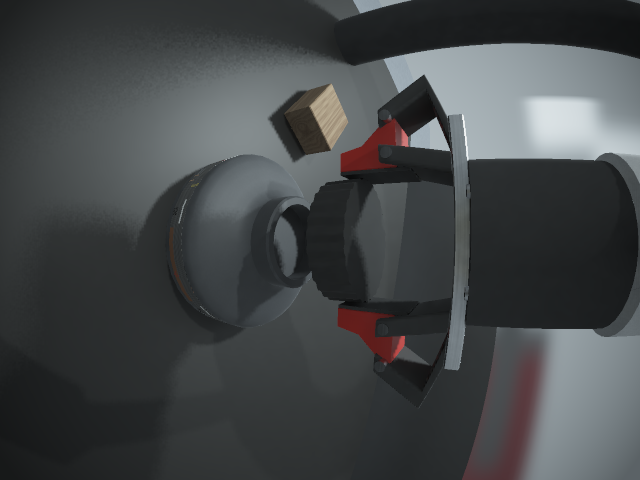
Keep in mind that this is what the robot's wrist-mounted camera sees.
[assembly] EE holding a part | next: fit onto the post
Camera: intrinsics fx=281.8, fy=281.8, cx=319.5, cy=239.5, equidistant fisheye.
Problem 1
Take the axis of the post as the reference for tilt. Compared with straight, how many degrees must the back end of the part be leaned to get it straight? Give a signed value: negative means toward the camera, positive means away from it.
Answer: -4°

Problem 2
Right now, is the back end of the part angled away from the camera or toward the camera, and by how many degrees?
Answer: Away from the camera, 4 degrees

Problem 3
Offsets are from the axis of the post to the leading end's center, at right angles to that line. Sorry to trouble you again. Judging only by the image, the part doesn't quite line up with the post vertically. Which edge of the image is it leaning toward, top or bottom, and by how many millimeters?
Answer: Top, 1.0 mm

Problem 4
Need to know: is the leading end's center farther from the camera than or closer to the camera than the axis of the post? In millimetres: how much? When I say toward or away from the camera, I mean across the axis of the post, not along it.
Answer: closer, 2.6 mm

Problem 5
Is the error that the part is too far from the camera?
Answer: No

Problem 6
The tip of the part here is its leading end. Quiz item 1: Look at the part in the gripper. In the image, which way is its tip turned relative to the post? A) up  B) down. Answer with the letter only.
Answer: B

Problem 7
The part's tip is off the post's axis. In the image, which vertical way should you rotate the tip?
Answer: Up
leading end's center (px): (337, 240)
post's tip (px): (299, 242)
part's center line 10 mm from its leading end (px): (358, 240)
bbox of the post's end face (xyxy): [269, 197, 322, 286]
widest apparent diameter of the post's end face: 89 px
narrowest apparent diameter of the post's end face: 53 px
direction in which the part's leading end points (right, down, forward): [-0.87, 0.02, 0.48]
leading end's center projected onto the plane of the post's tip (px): (295, 240)
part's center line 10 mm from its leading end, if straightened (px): (358, 241)
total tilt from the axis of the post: 4 deg
